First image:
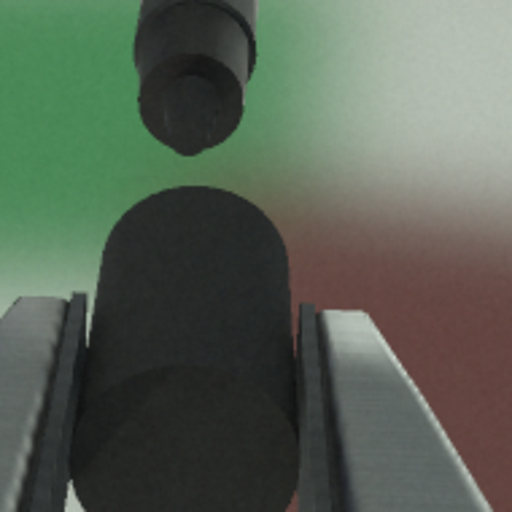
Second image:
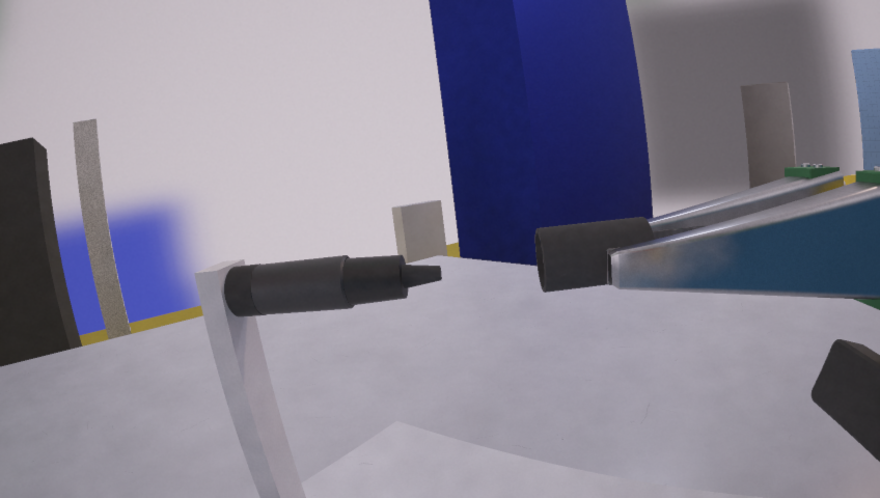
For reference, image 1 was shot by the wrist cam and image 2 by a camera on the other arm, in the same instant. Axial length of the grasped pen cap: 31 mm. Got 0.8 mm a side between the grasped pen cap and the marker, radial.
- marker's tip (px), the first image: [188, 139]
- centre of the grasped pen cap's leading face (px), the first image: [195, 268]
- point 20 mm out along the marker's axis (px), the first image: [182, 221]
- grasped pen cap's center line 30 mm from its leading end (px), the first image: [185, 456]
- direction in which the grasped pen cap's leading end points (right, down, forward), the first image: [-0.02, -0.34, 0.94]
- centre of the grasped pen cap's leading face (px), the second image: [539, 260]
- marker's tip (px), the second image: [440, 273]
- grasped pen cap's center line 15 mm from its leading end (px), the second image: [591, 254]
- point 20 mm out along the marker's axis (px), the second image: [511, 265]
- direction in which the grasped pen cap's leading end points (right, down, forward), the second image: [-0.99, 0.11, 0.10]
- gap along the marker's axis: 28 mm
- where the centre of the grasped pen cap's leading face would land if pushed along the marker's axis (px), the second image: [439, 270]
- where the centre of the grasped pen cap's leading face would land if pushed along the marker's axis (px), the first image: [201, 148]
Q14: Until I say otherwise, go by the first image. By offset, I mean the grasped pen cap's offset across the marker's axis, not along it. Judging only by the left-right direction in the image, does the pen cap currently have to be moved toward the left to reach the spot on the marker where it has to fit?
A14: Yes
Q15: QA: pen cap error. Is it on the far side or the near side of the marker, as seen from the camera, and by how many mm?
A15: Far side, 1 mm
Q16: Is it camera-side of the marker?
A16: No.
